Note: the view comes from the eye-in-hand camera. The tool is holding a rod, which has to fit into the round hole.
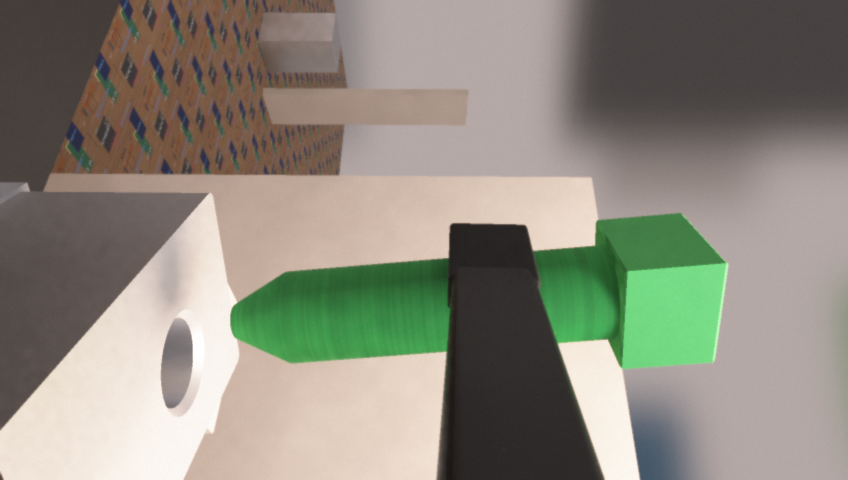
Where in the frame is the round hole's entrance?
(184, 362)
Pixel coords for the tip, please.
(236, 321)
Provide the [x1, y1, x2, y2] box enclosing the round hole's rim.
[164, 317, 201, 408]
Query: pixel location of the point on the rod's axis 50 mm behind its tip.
(446, 304)
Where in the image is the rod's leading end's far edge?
(242, 321)
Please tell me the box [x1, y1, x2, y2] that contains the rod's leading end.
[229, 304, 242, 338]
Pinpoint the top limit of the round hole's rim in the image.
(187, 317)
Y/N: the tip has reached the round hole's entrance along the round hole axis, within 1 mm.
no
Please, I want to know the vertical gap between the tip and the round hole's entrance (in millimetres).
15.0 mm
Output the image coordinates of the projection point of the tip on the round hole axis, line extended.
(244, 363)
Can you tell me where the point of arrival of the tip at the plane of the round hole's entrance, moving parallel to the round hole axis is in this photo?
(173, 320)
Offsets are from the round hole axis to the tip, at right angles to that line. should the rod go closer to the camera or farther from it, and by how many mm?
farther from the camera, 8.2 mm
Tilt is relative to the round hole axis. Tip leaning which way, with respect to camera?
Away from the camera.
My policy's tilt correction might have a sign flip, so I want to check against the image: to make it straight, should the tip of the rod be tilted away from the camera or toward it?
The tip should be tilted toward the camera.
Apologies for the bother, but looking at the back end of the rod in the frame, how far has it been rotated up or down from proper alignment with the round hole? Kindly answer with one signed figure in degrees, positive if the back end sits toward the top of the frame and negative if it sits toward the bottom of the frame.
+5°
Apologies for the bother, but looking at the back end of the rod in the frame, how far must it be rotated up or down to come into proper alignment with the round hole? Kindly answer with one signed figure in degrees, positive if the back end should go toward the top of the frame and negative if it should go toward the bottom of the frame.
-5°
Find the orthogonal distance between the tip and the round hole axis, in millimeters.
12.9 mm
